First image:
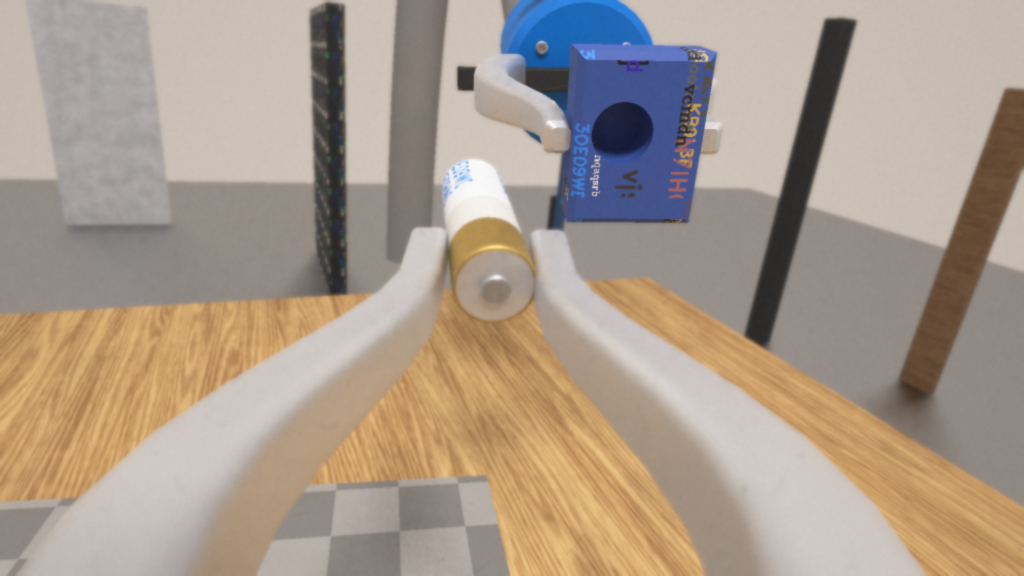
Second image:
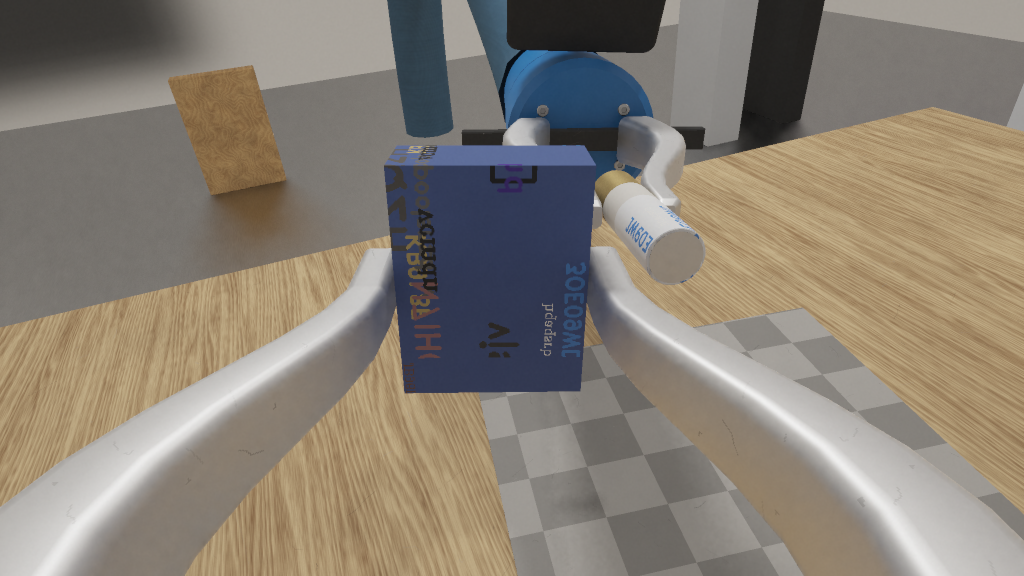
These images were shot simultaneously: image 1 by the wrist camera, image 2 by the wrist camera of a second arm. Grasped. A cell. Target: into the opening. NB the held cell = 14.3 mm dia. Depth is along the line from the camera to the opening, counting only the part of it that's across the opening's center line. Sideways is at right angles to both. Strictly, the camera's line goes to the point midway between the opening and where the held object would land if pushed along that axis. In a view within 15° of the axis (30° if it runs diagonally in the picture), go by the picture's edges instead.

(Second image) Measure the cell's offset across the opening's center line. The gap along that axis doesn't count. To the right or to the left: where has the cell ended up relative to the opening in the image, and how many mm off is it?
To the right, 30 mm

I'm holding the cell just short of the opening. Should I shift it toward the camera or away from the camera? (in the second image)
I should shift it toward the camera.

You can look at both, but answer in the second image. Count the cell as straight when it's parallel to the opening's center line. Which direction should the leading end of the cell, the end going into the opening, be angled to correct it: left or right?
left

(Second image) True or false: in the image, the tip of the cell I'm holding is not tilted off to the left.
True

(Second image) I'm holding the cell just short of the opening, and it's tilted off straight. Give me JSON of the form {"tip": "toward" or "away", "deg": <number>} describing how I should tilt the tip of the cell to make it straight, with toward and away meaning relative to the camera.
{"tip": "toward", "deg": 3}

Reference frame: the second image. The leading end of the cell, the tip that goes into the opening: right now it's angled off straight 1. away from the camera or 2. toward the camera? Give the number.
1
